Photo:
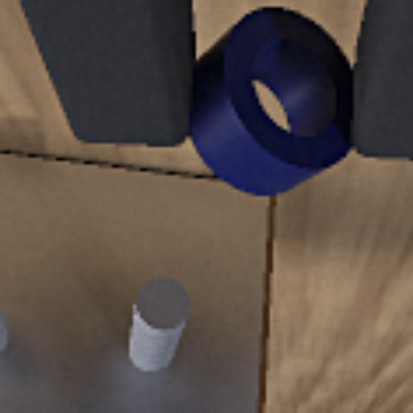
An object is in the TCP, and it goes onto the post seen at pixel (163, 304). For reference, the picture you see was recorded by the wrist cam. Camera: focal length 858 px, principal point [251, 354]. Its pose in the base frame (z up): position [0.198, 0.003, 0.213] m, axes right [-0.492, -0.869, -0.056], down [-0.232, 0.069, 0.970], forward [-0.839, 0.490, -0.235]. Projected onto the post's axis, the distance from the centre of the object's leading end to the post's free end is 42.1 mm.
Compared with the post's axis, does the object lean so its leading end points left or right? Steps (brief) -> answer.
Leading end at [250, 121]
10 mm back along its center line: [302, 83]
If it were straight, that would be at [267, 73]
The difference has a component of 37.1 px right
At about 9.92 px/mm, that's 37.1 / 9.92 = 3.7 mm
Its tail end leans asin(3.7 / 10) = 22° that way, so its leading end points left
=> Left
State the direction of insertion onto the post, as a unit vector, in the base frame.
[-0.77, 0.64, 0.00]
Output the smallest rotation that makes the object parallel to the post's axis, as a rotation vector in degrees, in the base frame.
[0, 0, 22]
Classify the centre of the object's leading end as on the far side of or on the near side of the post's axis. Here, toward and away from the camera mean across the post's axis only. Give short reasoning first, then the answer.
Leading end at [250, 121], post at [163, 304]
Gap along the axis ≈ 42.1 mm
Pushed straight on, it lands at [204, 249]
Its miss has a component of 64.3 px to the far side
Scale that way ≈ 6.05 px/mm
Offset = 64.3 / 6.05 = 10.6 mm
=> Far side
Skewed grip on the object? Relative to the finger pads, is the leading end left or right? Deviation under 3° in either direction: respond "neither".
Left
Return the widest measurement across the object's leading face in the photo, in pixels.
160
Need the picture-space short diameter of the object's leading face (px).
119
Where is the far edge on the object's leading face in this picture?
[266, 58]
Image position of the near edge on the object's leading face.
[232, 188]
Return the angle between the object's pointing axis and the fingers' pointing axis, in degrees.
32
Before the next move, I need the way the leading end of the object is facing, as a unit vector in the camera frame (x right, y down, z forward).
[-0.53, 0.17, 0.83]
